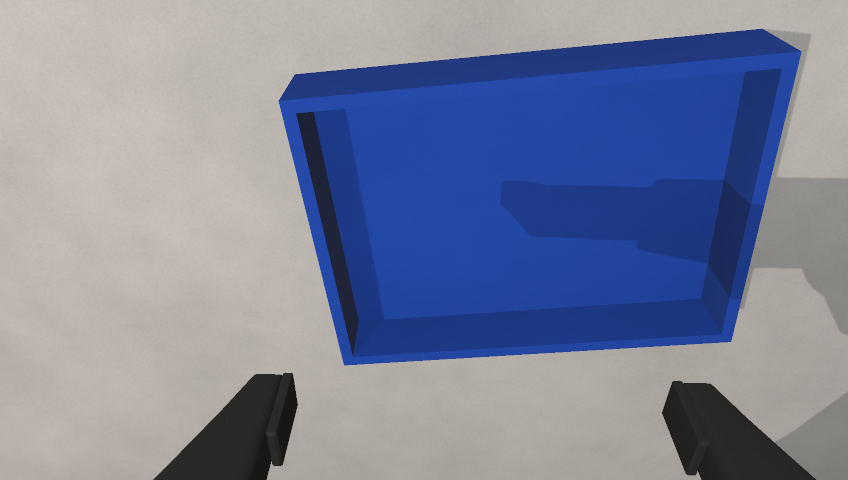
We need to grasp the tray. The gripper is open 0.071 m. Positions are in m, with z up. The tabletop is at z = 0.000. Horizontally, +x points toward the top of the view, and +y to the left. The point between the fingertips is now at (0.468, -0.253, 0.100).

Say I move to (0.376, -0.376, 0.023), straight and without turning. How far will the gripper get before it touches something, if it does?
All the way

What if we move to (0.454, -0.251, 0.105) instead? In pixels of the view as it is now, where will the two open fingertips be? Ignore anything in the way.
(291, 457) and (651, 465)

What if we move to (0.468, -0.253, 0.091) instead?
(304, 355) and (652, 362)

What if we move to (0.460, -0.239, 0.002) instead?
(315, 183) and (527, 186)
